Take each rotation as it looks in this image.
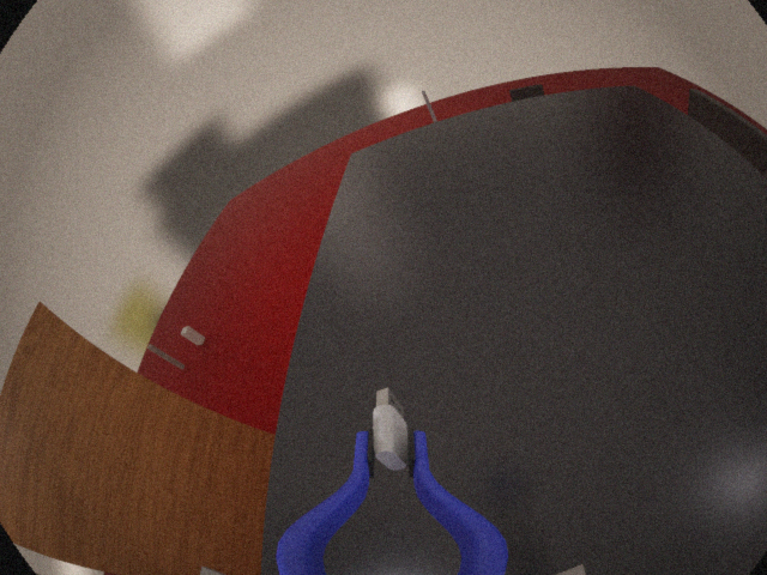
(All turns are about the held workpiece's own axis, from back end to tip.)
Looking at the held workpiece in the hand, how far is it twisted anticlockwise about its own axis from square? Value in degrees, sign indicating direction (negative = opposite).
26
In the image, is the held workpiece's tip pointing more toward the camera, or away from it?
away
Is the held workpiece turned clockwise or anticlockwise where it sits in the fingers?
anticlockwise
